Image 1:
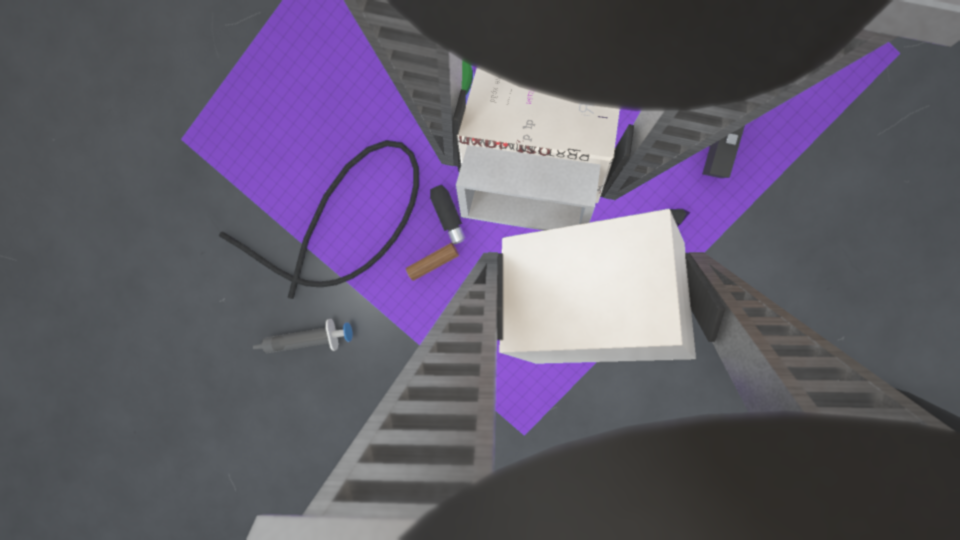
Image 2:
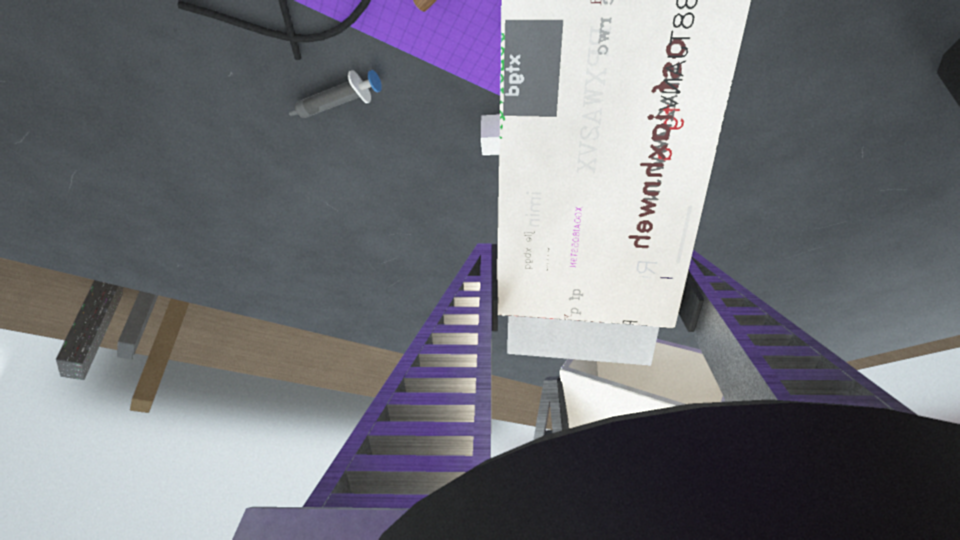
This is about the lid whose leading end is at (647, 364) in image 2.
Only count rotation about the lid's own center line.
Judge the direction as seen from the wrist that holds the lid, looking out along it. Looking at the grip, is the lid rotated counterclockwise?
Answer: Yes
